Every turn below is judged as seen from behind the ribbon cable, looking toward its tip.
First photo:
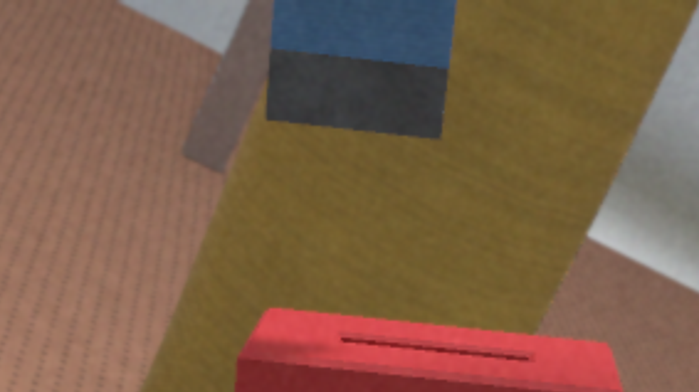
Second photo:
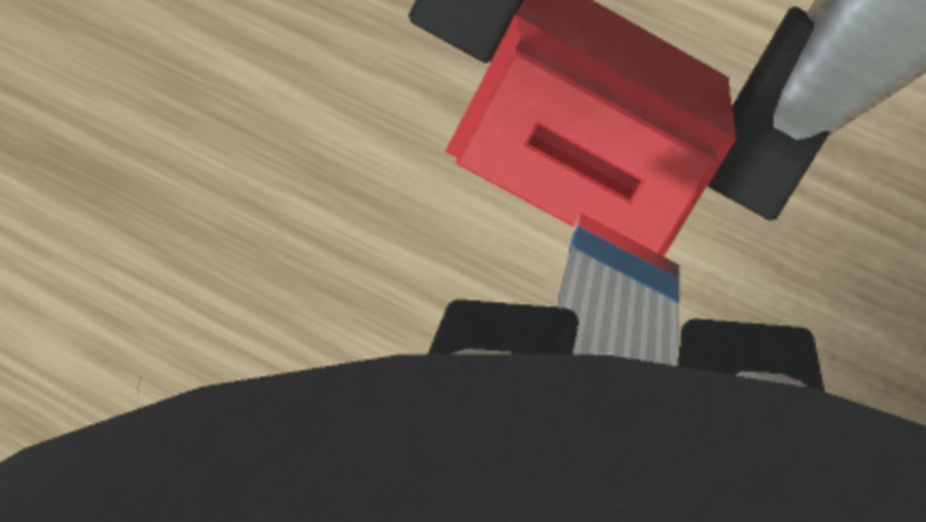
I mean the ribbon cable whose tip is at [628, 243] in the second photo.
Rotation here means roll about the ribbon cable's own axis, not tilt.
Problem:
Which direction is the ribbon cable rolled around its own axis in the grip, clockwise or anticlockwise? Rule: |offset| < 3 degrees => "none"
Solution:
Clockwise
